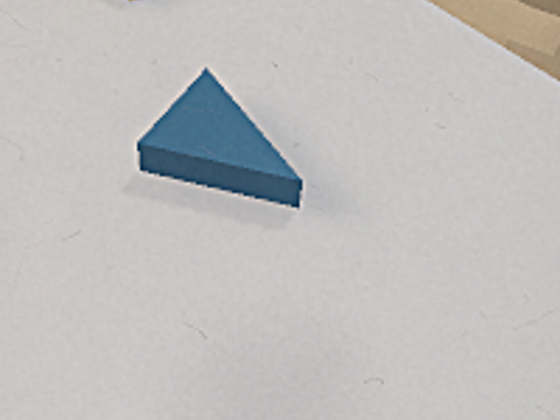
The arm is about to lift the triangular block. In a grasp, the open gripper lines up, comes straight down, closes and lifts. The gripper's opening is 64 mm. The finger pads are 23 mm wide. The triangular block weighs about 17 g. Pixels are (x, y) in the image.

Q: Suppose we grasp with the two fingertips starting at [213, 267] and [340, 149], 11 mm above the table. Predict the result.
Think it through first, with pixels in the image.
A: Way in: clear.
The fingers overlap it by 7 mm from their tips.
Width at the pads: 8 mm
Once gripped, the pads press on it about 20° from head-on.
Weight: about 17 g
Center of mass: [214, 143], 29 mm horizontally from the middle of where it's gripped
The pads can hold that.
Answer: It's held firmly, and lifts cleanly.
